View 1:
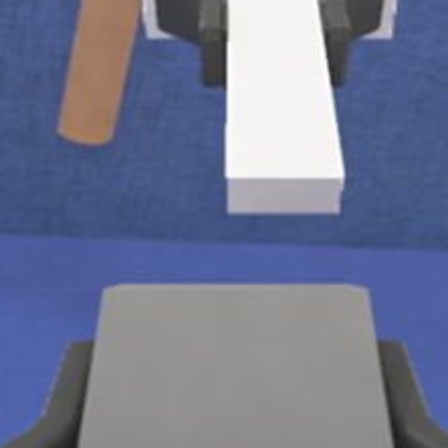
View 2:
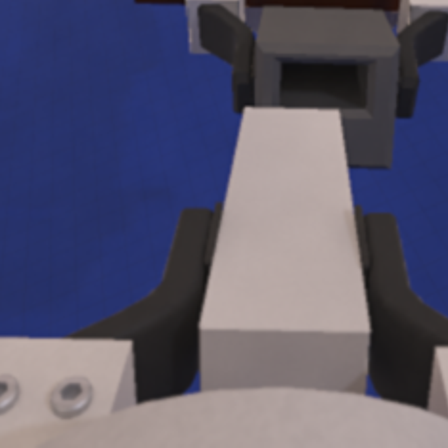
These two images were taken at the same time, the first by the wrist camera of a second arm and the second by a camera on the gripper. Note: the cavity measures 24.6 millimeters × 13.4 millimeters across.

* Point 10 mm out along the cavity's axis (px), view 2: [325, 102]
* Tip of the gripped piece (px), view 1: [283, 195]
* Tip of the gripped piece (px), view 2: [291, 130]
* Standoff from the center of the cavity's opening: 27 mm
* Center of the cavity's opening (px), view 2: [323, 88]
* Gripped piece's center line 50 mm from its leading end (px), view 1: [273, 43]
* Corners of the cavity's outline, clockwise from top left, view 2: [280, 64], [369, 67], [366, 112], [279, 109]
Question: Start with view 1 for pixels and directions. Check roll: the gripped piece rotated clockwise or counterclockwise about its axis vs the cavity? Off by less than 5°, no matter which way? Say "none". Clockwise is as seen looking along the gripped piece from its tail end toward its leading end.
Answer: none
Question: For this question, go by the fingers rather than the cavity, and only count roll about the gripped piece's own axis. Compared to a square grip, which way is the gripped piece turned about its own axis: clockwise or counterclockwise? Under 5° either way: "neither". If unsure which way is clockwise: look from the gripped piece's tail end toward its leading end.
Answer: neither
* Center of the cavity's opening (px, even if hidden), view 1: [240, 317]
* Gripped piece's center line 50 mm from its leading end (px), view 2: [287, 262]
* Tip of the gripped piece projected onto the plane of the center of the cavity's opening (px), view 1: [292, 318]
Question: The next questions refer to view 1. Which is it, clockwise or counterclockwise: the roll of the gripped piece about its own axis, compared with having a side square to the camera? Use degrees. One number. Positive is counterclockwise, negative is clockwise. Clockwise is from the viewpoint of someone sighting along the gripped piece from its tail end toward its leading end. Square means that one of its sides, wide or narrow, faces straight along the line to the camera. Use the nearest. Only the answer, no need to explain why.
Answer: 5.3
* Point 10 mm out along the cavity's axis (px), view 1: [240, 267]
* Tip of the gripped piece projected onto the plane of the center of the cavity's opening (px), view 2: [292, 88]
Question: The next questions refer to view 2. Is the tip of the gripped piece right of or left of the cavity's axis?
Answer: Left
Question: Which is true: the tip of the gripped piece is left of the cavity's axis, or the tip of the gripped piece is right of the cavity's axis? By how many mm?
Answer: Left, 9 mm
